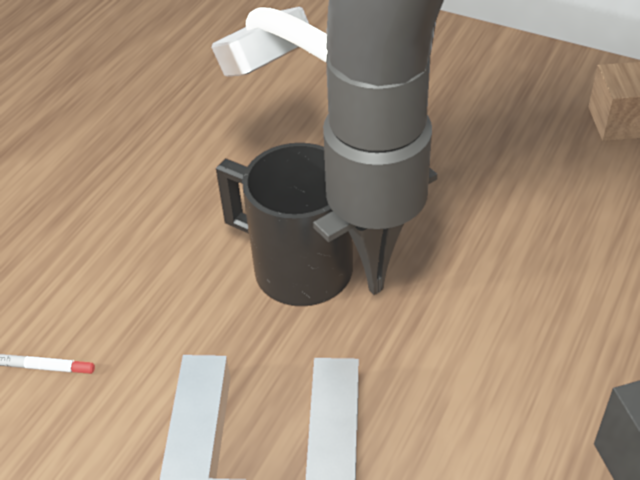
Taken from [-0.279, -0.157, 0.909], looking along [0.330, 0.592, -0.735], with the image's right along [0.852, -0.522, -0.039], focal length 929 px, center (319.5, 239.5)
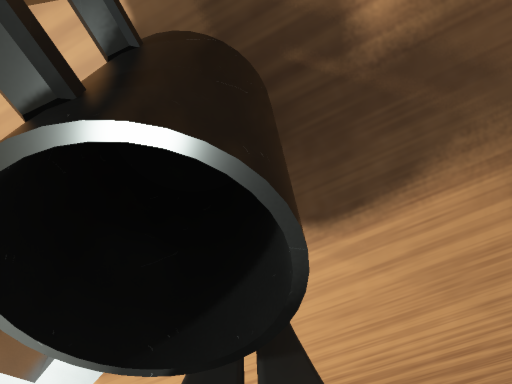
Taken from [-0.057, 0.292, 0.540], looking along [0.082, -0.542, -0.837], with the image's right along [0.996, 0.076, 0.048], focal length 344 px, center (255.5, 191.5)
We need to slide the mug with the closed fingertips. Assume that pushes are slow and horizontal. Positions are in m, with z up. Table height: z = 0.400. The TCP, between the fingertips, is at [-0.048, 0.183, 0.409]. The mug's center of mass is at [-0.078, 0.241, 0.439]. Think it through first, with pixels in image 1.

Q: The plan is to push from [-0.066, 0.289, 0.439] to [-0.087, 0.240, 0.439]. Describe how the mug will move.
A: Center of mass: [293, 228]
Path: [274, 181] to [283, 234]
Looking along the push, its line passes 0.008 m right of the center of mass.
Pushing on the right turns it counterclockwise.
Answer: It slides, and turns counterclockwise by about 20° (seen from above).
